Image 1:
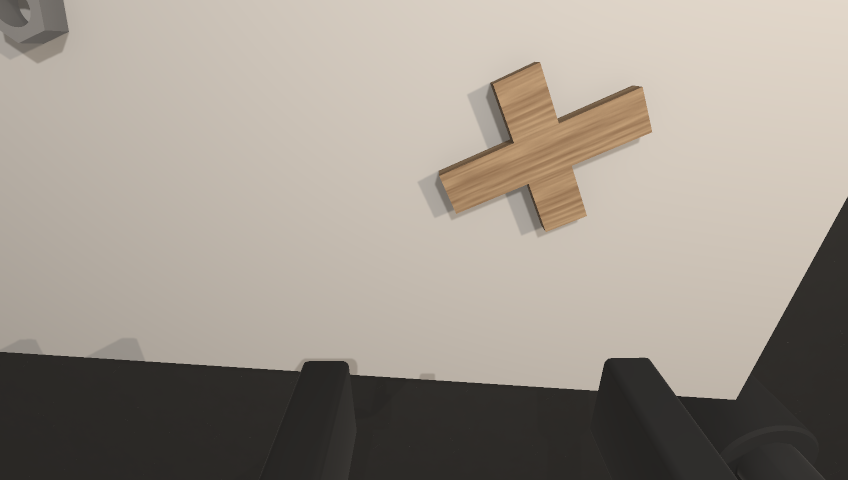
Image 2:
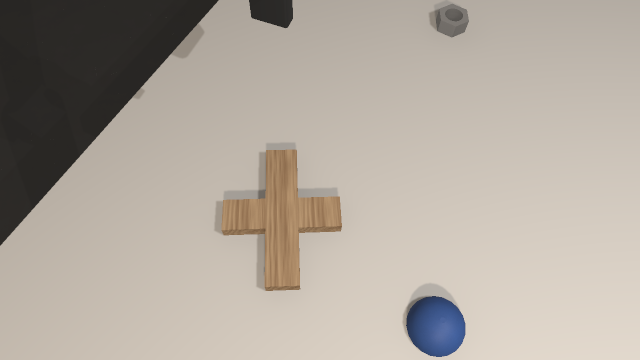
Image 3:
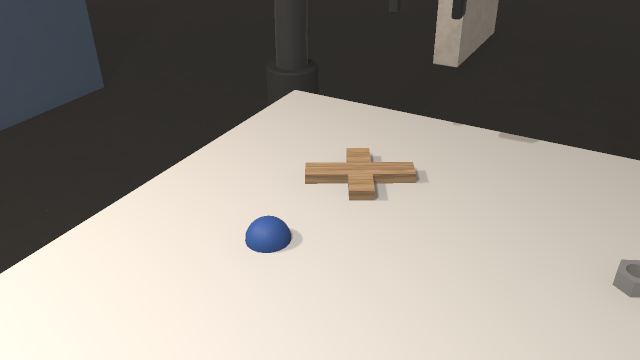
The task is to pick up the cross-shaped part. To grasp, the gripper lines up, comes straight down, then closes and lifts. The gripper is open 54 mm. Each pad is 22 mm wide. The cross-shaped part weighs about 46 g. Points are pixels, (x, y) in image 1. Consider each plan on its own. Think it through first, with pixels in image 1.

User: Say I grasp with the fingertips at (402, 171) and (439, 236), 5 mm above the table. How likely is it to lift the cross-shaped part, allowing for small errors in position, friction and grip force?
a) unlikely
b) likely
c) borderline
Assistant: Way in: clear.
Between the pads: nothing. They close 8 mm to the side of it.
Answer: a

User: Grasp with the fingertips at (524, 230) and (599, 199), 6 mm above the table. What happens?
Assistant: Way in: clear.
The fingers overlap it by 6 mm from their tips.
Width at the pads: 28 mm
Once gripped, the pads press on it head-on.
Weight: about 46 g
Center of mass: (540, 152), 46 mm horizontally from the middle of where it's gripped
The pads can hold that.
Answer: It's held firmly, and lifts cleanly.

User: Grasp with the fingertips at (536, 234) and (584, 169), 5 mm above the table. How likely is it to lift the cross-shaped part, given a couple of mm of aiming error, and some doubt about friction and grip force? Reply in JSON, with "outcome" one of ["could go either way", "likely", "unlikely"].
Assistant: Way in: a finger hits the cross-shaped part at (579, 162).
Answer: {"outcome": "unlikely"}
